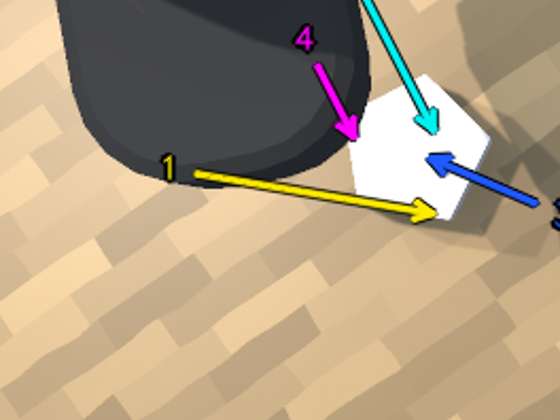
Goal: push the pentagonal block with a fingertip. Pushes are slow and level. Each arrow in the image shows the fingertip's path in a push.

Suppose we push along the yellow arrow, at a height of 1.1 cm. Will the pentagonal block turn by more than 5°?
Yes

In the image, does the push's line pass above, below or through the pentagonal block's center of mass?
Below it

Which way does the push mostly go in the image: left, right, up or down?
right

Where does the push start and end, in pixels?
From [197, 173] to [432, 213]
